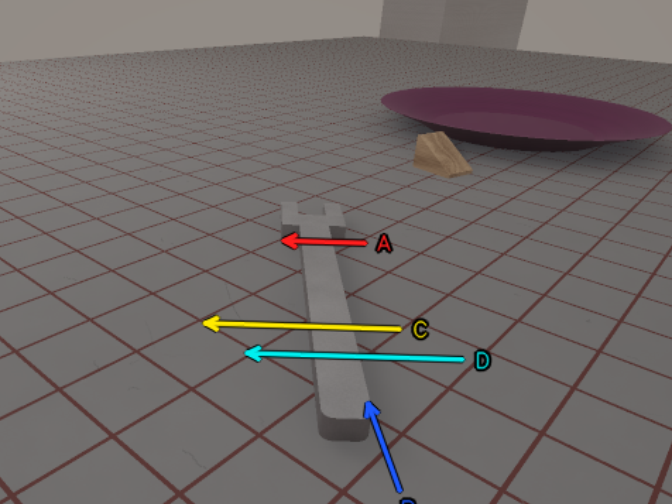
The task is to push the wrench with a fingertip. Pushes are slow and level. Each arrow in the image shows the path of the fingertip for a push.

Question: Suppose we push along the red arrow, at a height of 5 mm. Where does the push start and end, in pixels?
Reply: From (364, 243) to (284, 240)

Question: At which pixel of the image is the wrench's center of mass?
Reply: (320, 274)

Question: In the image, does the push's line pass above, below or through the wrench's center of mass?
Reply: Above it

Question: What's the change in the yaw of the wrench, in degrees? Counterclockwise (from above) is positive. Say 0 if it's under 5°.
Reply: 20
